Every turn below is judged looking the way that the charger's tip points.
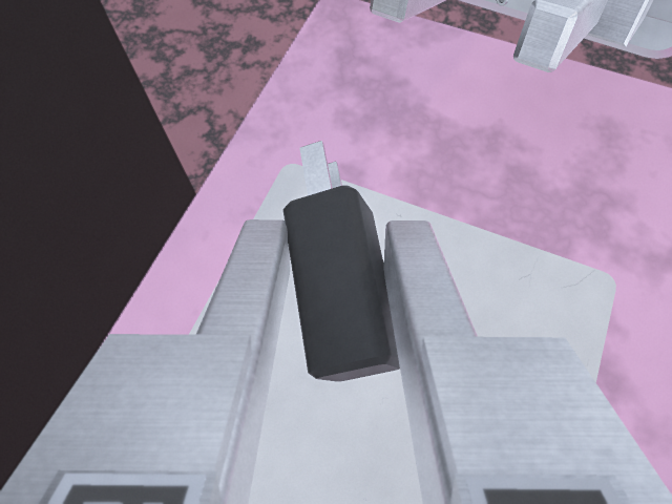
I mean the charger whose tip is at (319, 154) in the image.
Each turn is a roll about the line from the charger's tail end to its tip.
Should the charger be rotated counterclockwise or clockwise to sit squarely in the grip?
Clockwise
